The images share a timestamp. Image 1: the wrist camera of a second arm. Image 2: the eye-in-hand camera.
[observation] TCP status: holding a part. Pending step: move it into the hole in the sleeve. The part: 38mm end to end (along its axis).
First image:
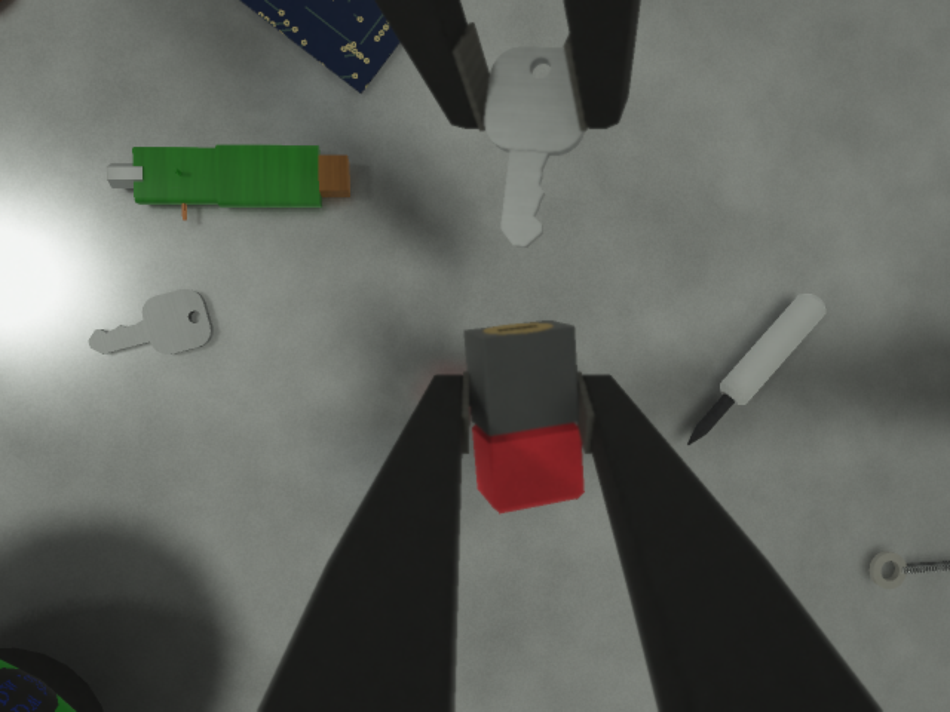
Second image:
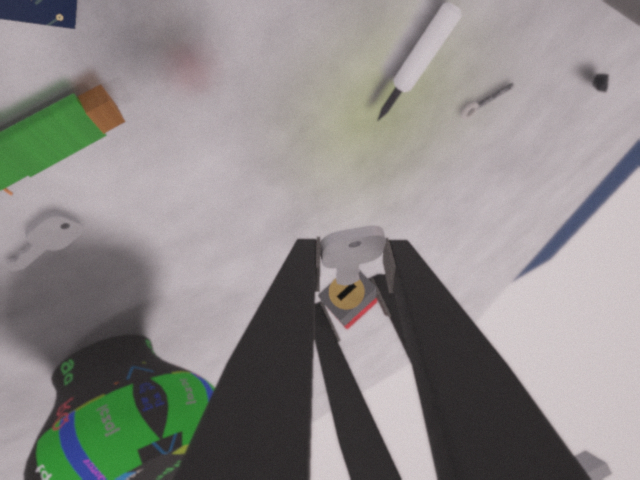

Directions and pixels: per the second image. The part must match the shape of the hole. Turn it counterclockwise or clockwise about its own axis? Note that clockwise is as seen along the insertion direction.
Counterclockwise
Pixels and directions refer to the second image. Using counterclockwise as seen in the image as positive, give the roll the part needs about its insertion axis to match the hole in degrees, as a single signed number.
29
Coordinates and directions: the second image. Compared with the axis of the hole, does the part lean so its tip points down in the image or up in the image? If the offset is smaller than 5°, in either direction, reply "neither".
Down
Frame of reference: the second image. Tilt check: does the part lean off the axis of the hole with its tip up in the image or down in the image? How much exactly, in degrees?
Down, 10°
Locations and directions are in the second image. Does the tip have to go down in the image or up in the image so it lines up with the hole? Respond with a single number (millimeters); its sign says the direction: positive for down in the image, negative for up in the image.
0
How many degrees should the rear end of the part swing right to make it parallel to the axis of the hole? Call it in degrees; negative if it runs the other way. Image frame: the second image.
-8
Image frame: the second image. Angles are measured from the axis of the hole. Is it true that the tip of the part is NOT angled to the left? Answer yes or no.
no
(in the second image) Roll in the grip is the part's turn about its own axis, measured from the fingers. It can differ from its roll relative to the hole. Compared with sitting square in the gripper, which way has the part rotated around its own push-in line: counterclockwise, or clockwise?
It has rotated counterclockwise, by 12 degrees.
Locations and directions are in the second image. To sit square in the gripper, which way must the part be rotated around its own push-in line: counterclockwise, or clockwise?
It must be rotated clockwise, by 12 degrees.
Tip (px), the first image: (520, 246)
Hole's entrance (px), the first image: (517, 328)
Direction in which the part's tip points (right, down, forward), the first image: [-0.12, 0.99, 0.08]
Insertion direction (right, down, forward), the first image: [0.08, 0.98, 0.17]
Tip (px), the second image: (347, 281)
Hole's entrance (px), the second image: (346, 291)
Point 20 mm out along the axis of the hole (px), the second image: (341, 281)
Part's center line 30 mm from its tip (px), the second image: (352, 245)
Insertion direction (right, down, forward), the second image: [0.14, 0.29, 0.95]
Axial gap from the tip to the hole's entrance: 16 mm
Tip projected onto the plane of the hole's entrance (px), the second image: (350, 290)
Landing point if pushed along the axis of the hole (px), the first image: (525, 327)
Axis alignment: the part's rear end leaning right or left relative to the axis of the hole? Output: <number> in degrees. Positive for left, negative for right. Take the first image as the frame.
-11
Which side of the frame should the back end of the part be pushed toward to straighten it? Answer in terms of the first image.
Left
